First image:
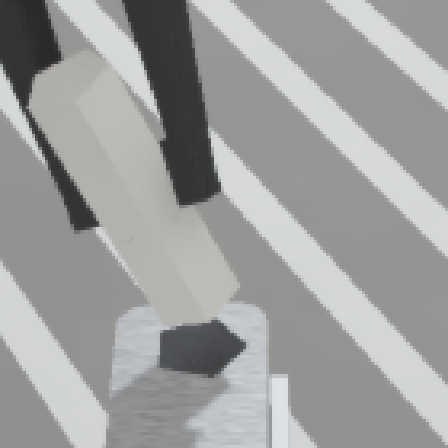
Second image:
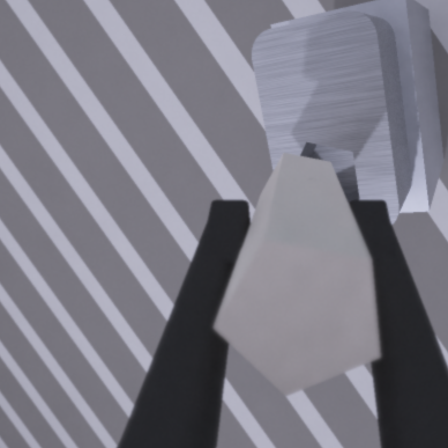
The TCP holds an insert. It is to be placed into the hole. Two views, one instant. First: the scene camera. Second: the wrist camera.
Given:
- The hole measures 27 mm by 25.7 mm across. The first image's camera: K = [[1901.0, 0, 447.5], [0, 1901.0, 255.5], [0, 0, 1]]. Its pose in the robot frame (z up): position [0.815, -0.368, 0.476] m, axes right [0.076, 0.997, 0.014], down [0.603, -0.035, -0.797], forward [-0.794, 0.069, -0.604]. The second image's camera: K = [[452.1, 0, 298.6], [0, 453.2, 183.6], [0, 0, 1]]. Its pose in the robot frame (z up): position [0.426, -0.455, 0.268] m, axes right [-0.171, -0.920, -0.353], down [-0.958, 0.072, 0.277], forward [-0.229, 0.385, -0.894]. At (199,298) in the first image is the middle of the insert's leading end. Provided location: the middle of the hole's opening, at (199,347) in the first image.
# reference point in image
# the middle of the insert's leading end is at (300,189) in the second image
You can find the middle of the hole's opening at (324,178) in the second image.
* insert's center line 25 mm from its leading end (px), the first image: (160,234)
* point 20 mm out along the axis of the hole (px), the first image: (195,293)
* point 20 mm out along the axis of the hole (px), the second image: (305,195)
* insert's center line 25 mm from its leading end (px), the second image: (301,210)
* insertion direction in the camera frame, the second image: [0.35, -0.28, 0.89]
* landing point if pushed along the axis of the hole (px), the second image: (320,173)
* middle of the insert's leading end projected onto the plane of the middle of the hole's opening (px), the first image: (203,352)

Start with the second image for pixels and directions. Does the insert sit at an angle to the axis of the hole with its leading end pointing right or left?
left

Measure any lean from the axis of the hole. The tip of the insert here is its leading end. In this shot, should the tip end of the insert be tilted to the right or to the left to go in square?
It should be tilted to the right.

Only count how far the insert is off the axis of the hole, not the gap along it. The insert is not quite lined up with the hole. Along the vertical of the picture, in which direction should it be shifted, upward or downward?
Downward

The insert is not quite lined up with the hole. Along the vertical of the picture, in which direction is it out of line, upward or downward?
Upward

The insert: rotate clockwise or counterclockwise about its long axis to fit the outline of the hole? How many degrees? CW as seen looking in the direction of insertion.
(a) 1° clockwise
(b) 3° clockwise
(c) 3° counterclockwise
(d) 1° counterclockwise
c

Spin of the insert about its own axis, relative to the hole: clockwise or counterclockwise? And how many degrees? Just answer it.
3° clockwise

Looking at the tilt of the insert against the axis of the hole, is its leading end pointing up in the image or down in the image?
down

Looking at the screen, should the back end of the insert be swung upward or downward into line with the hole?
downward
